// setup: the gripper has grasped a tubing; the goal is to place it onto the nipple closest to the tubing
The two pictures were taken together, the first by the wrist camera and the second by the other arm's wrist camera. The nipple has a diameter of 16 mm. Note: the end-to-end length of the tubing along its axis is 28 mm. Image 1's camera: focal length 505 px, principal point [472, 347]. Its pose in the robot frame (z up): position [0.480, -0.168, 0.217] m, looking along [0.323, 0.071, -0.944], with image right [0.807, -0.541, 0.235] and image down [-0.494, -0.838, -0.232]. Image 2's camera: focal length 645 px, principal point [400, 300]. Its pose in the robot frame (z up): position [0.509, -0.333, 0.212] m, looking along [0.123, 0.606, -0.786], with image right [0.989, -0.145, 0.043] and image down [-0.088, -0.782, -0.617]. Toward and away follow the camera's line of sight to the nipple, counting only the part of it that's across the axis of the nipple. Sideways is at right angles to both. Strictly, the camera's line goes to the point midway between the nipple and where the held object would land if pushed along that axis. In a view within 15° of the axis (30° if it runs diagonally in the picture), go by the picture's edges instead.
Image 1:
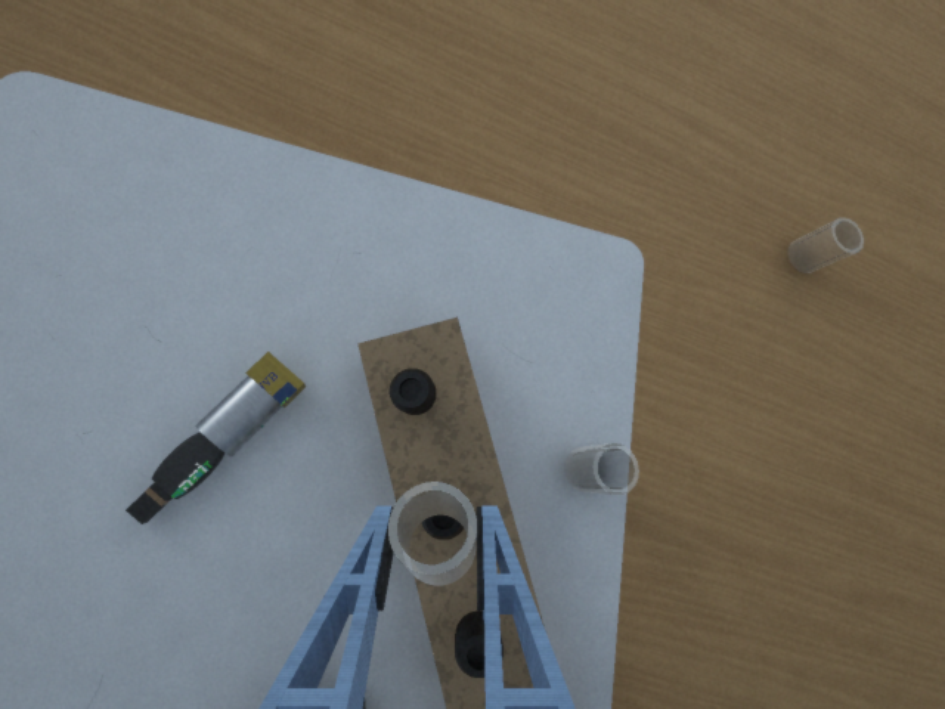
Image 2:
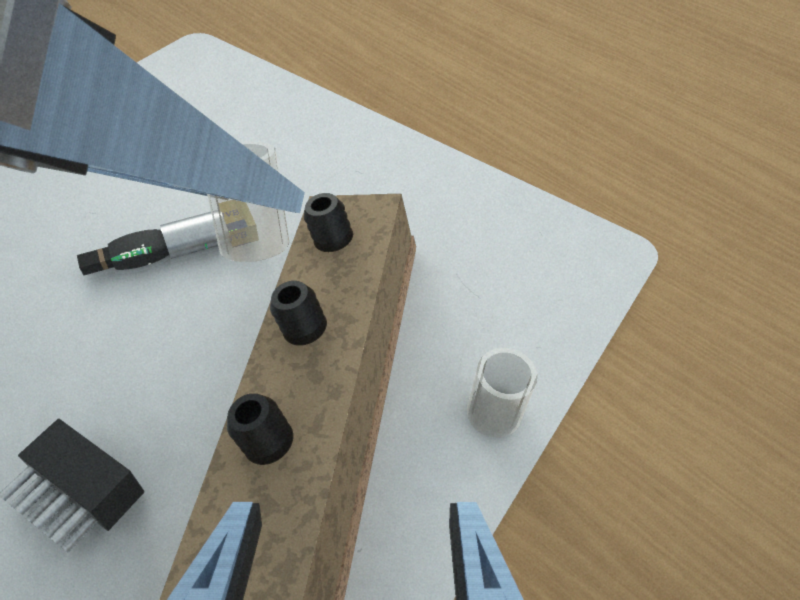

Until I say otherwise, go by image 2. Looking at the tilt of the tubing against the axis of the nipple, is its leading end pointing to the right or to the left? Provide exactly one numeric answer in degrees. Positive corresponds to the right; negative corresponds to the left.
-14

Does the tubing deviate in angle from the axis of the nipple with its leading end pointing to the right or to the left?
Left

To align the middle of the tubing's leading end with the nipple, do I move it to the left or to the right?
Right

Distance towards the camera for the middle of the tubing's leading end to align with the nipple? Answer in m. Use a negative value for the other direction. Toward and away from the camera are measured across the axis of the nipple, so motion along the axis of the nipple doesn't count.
-0.0022

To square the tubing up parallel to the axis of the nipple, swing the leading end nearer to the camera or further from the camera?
Further

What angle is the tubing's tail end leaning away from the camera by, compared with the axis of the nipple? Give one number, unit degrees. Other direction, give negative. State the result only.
13
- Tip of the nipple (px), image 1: [443, 517]
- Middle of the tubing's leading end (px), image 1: [439, 545]
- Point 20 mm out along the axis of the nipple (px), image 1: [441, 527]
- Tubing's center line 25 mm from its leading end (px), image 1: [433, 528]
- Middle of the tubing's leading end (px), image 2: [254, 246]
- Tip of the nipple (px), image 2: [289, 294]
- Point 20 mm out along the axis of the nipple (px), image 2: [268, 252]
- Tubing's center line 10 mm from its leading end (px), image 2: [249, 214]
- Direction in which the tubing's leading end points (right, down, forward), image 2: [0.05, 0.85, 0.52]
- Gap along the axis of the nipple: 0.0264 m
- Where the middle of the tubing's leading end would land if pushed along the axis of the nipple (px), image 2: [283, 303]
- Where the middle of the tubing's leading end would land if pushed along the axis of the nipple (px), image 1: [443, 528]
